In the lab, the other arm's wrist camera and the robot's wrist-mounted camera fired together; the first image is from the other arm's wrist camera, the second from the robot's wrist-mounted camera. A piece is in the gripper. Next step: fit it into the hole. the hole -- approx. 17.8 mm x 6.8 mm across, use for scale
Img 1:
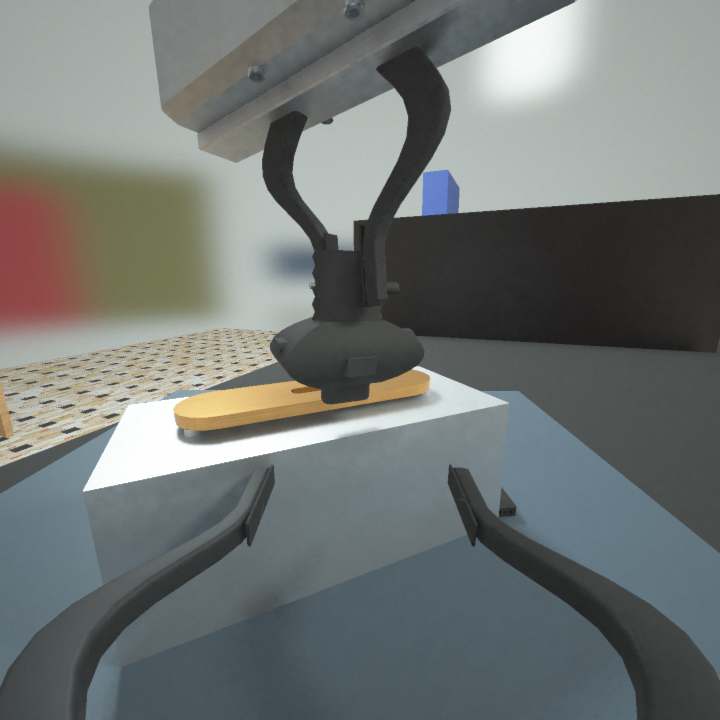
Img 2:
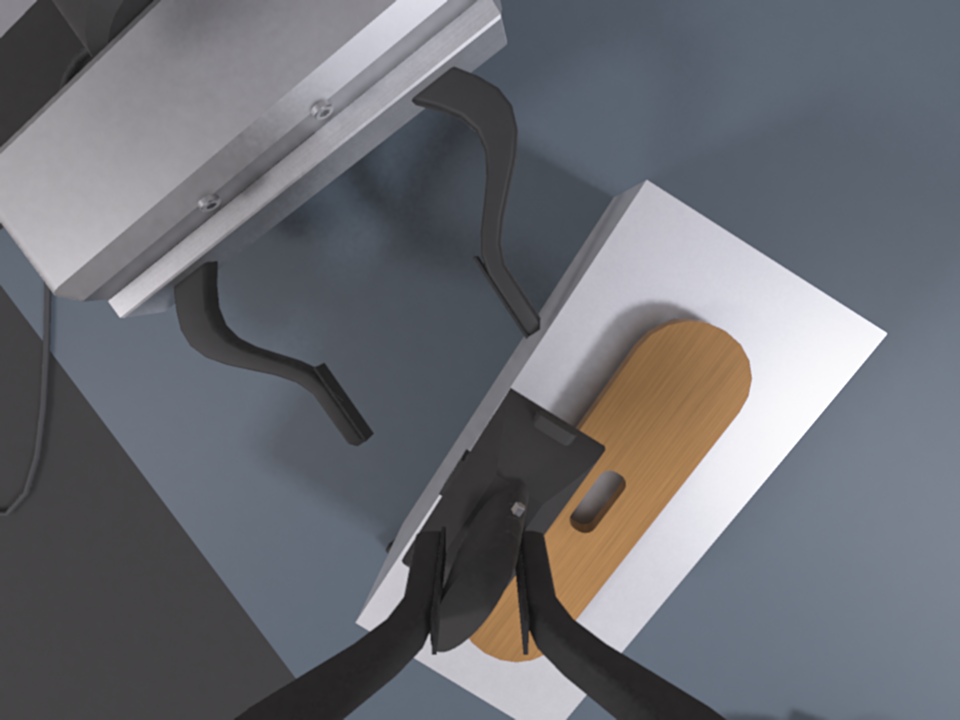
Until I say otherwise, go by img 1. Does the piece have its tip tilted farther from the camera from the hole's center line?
yes
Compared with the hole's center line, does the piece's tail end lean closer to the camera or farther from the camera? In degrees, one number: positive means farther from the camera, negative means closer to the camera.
-2
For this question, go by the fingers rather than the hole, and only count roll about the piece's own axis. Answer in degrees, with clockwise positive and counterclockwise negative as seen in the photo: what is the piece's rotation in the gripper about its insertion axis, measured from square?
+30°
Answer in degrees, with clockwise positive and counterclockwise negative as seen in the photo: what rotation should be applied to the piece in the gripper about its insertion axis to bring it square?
-30°
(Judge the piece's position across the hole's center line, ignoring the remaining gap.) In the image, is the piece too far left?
No
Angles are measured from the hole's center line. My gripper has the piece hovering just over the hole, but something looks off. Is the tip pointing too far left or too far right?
Too far left.
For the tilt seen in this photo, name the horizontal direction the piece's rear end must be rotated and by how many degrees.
Left, 3°
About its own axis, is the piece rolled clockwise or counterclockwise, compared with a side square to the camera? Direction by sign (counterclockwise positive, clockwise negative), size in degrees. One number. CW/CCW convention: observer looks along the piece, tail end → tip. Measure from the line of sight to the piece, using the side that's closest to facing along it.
24
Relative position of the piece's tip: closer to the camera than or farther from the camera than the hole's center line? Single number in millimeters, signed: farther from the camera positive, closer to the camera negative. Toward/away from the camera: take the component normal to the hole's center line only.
-19.6
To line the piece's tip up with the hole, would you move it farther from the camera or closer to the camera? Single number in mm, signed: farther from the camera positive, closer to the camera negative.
19.6
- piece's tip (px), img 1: (345, 399)
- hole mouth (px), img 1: (313, 388)
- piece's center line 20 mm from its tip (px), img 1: (347, 341)
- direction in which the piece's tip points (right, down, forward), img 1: [-0.05, 0.96, 0.27]
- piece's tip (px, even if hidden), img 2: (508, 472)
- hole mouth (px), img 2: (597, 502)
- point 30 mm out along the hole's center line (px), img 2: (613, 577)
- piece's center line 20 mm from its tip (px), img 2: (496, 512)
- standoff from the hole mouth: 2.2 mm
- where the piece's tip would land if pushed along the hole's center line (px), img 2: (508, 468)
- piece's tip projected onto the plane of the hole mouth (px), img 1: (345, 405)
